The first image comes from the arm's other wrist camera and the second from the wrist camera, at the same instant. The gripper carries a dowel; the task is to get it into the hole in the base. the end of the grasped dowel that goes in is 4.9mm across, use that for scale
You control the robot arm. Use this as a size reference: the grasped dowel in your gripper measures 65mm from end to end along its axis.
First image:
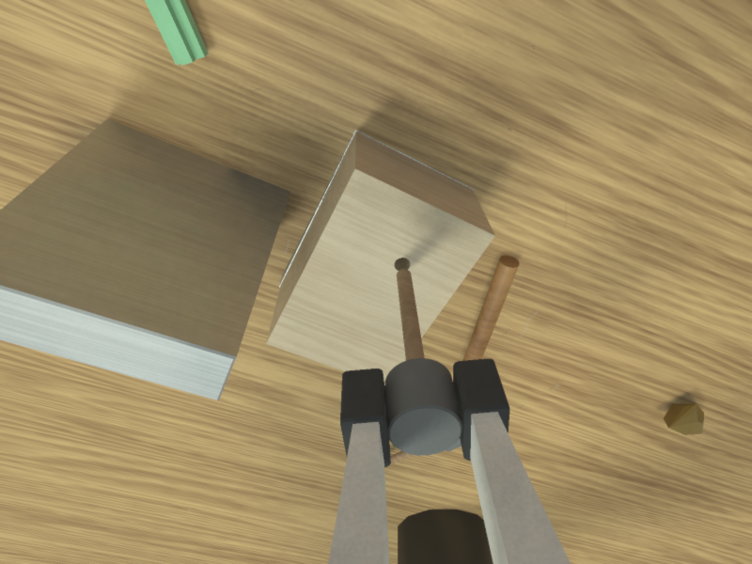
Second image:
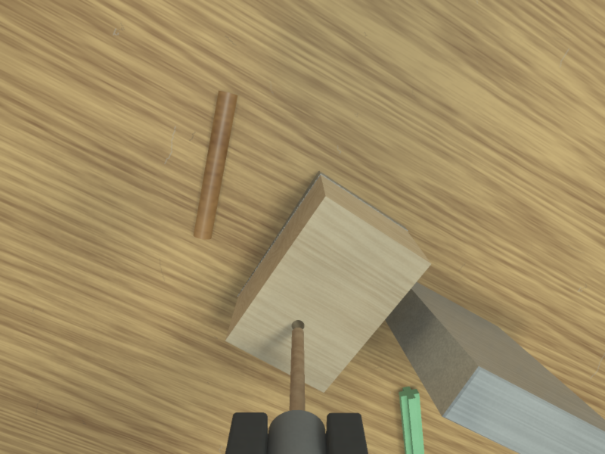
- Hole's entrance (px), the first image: [402, 264]
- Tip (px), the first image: [403, 275]
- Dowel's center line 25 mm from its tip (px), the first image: [410, 322]
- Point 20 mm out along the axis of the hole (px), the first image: [406, 298]
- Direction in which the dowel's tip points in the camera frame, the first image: [-0.03, -0.55, 0.83]
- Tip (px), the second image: [297, 332]
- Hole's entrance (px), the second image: [298, 325]
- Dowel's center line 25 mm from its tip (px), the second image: [297, 374]
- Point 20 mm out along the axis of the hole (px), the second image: [297, 356]
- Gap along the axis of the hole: 5.8 mm
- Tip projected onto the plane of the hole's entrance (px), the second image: [297, 324]
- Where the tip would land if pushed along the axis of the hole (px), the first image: [402, 266]

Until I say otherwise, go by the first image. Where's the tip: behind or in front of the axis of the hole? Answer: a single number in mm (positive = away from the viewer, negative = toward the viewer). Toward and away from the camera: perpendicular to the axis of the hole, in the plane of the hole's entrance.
0.6

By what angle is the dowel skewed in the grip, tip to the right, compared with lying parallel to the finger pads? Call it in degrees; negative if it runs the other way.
0
